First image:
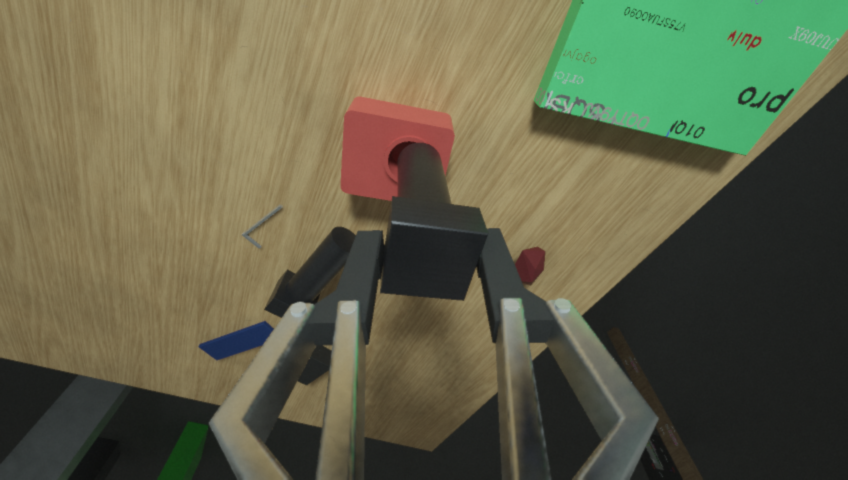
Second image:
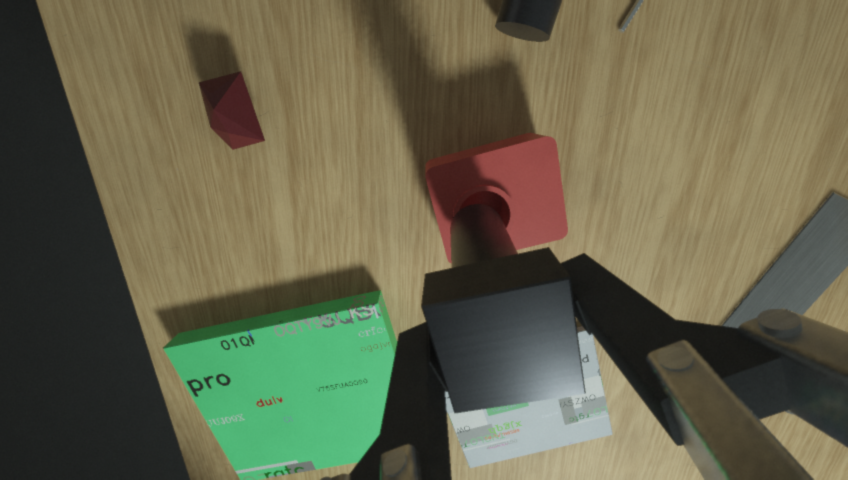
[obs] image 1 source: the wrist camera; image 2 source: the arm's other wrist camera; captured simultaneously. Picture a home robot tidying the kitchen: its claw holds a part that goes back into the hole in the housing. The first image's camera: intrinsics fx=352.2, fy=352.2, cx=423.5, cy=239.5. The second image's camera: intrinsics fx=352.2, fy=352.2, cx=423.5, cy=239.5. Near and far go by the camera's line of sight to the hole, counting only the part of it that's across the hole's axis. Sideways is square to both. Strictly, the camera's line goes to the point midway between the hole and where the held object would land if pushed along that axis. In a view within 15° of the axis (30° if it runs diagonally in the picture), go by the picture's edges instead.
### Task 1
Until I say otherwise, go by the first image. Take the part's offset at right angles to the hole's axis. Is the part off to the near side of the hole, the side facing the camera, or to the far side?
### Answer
near
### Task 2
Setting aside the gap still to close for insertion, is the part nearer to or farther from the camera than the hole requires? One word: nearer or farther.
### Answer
nearer
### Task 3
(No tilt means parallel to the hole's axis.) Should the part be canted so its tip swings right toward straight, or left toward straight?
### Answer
Right
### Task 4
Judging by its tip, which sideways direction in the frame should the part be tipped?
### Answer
Right
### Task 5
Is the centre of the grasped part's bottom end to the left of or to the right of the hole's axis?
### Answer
Right
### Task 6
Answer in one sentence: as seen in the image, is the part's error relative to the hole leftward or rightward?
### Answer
Its error is rightward.
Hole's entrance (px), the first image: [409, 162]
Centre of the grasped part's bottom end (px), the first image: [419, 163]
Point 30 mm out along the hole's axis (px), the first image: [407, 186]
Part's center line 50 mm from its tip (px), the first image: [424, 209]
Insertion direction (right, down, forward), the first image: [0.00, -0.59, 0.80]
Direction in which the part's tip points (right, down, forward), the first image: [-0.06, -0.60, 0.80]
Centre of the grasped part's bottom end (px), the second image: [476, 229]
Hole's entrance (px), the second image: [484, 216]
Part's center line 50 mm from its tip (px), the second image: [488, 277]
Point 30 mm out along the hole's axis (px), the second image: [495, 237]
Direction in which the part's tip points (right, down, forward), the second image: [0.06, -0.36, 0.93]
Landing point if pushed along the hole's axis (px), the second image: [474, 225]
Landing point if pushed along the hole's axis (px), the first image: [419, 159]
